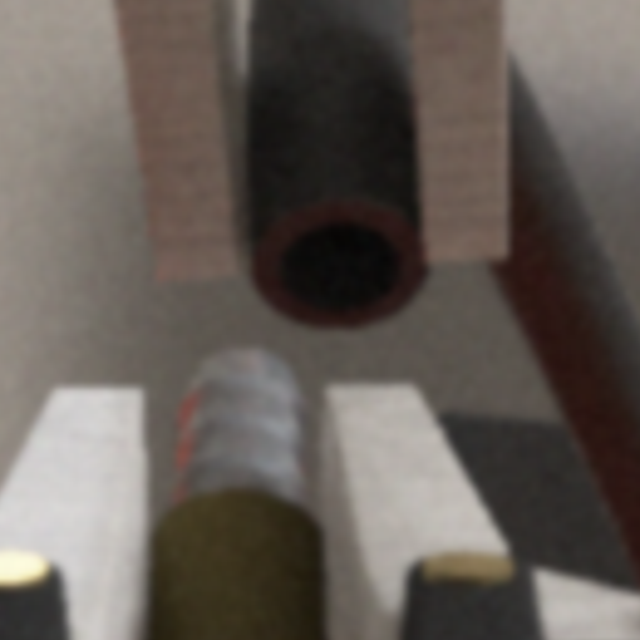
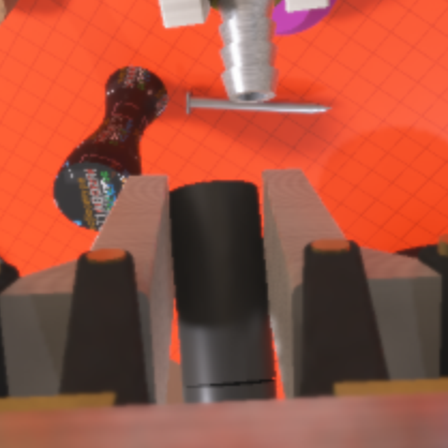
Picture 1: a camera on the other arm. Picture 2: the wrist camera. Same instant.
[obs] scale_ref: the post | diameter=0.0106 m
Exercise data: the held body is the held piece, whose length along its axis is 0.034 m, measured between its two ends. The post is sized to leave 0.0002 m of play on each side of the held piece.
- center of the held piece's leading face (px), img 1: [340, 268]
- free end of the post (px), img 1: [244, 384]
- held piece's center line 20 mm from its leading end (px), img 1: [331, 124]
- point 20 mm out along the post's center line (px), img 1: [249, 229]
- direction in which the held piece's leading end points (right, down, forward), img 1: [0.01, 0.75, -0.66]
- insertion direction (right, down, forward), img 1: [-0.02, 0.73, -0.68]
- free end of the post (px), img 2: [252, 96]
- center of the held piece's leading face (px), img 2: [212, 189]
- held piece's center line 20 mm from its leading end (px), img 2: [222, 301]
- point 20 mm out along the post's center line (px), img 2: [259, 206]
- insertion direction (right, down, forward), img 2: [-0.06, -0.99, 0.15]
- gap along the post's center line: 16.1 mm
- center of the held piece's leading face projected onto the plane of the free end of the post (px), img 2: [207, 102]
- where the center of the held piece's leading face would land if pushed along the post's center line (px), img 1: [341, 395]
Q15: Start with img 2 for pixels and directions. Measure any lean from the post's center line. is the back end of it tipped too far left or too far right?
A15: right
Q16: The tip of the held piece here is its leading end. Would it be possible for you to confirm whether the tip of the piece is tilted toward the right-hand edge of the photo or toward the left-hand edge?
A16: It is tilted toward the left-hand edge.
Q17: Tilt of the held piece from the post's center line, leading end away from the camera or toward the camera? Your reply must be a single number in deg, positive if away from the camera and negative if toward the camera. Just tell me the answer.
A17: 2
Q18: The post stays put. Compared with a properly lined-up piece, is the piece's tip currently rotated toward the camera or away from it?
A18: The tip is rotated 2° away from the camera.
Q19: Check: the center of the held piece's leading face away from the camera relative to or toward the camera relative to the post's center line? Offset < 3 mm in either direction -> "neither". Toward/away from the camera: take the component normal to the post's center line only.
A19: neither
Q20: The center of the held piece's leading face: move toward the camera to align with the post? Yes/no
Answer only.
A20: yes
